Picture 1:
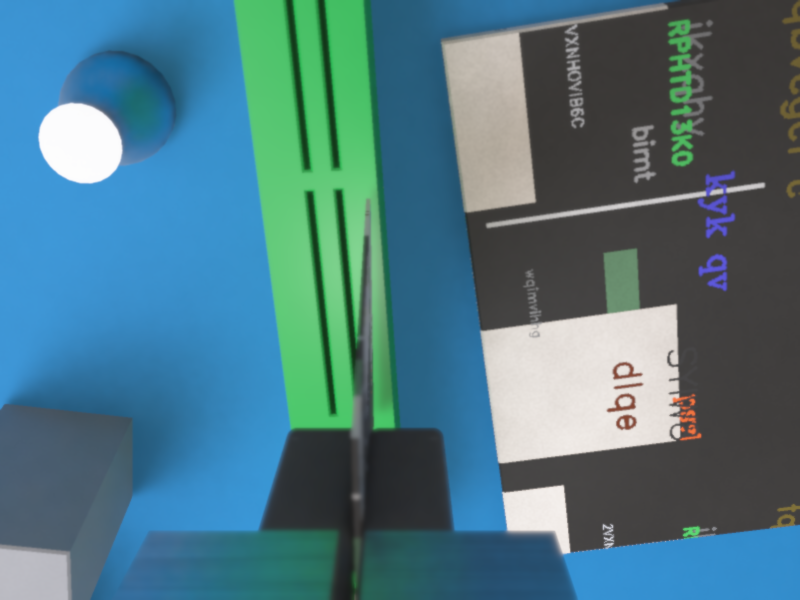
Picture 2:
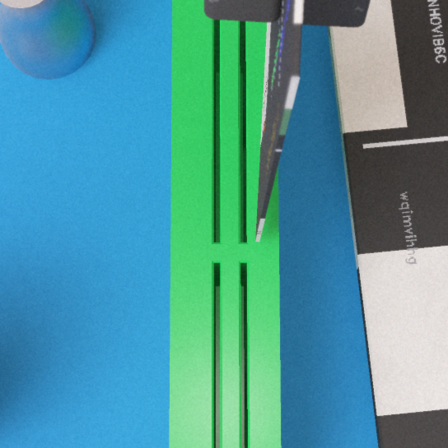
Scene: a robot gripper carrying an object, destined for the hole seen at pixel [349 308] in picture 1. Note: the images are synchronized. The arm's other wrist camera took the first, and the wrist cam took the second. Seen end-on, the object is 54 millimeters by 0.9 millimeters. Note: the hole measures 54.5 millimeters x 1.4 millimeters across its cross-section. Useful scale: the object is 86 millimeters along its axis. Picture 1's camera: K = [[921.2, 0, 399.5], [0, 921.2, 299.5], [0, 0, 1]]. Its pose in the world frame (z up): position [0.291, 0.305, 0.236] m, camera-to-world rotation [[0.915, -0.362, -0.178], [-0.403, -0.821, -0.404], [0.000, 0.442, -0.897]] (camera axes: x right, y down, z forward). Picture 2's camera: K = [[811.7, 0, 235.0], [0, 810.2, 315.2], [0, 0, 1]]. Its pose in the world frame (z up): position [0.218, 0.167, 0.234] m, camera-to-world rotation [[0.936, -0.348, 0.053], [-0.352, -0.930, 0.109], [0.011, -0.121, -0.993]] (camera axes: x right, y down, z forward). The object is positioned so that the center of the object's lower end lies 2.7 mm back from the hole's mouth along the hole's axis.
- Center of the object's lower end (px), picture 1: [370, 316]
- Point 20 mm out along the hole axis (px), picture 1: [344, 354]
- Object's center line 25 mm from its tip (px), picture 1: [368, 375]
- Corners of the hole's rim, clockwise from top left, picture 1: [335, 194], [342, 194], [362, 410], [356, 410]
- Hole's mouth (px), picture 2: [243, 124]
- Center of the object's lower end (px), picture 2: [263, 124]
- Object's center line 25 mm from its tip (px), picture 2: [271, 76]
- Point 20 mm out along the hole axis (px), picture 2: [245, 89]
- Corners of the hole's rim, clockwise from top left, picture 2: [239, 14], [245, 14], [246, 238], [240, 238]
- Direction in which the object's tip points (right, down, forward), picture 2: [-0.02, 0.13, 0.99]
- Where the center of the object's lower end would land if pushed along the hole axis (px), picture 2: [263, 128]
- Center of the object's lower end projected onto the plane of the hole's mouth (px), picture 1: [370, 311]
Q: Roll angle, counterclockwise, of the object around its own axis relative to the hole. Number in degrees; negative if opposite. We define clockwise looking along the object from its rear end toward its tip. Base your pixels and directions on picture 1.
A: -3
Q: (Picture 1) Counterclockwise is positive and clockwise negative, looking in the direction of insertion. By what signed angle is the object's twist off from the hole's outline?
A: -3°
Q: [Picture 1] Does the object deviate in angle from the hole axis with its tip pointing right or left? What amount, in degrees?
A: Left, 1 degree
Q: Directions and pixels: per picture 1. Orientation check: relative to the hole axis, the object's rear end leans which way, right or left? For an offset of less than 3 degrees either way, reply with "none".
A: none
